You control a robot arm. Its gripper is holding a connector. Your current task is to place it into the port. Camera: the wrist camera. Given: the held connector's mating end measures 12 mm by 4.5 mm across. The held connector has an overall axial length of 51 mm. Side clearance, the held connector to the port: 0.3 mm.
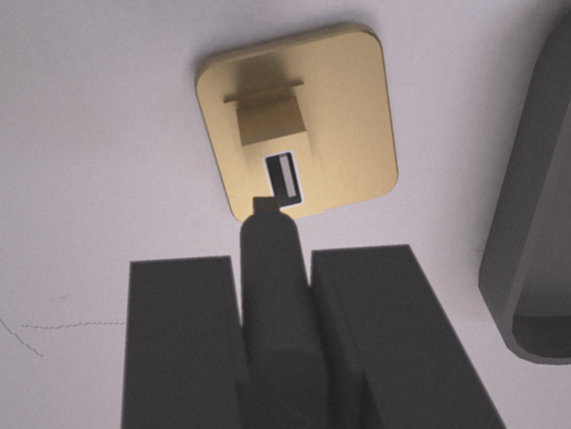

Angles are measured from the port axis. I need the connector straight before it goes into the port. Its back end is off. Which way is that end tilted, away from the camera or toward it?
Toward the camera.
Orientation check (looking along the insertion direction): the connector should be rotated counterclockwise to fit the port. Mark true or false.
True
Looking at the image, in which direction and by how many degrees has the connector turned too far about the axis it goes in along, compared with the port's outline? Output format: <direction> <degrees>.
clockwise 12
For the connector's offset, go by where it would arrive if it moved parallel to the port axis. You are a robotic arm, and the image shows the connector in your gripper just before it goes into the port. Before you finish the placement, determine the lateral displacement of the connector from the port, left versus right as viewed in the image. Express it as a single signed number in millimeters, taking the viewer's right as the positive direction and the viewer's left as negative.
-5.0 mm
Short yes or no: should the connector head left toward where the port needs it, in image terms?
No
